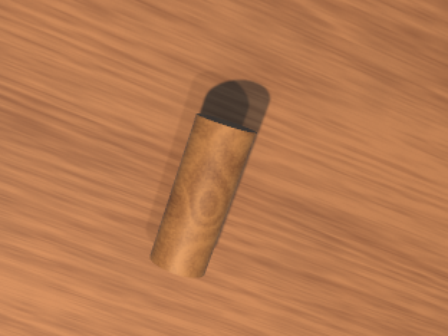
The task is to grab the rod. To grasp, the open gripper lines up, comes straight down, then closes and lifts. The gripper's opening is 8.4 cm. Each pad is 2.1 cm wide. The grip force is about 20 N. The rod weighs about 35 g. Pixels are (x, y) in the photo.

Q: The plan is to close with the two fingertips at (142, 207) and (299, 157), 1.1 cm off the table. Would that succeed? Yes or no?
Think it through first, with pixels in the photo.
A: Way in: clear.
The fingers overlap it by 2.0 cm from their tips.
Width at the pads: 4.6 cm
Once gripped, the pads press on it head-on.
Weight: about 35 g
Center of mass: (200, 197), 0.3 cm horizontally from the middle of where it's gripped
The pads can hold that.
Answer: Yes
